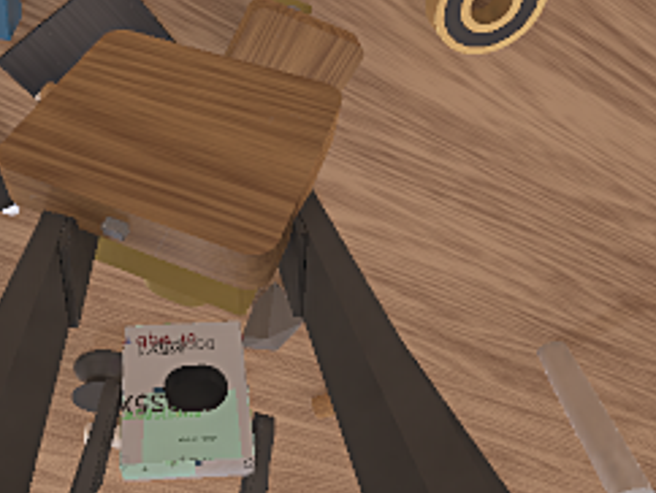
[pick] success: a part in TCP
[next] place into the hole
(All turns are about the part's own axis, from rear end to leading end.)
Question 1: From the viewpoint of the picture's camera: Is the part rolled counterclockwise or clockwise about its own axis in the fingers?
Clockwise
